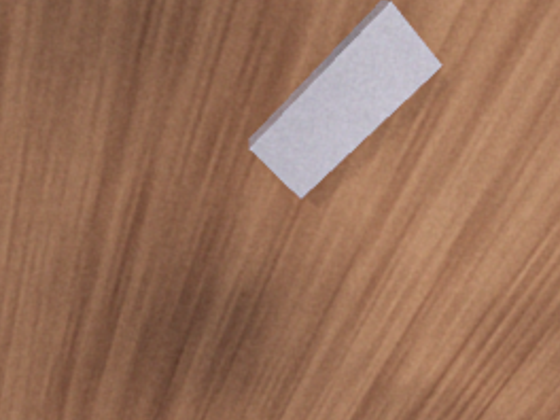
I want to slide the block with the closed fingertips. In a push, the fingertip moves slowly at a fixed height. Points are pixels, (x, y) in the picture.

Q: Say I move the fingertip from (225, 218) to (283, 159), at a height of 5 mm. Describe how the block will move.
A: It slides along with almost no turn.
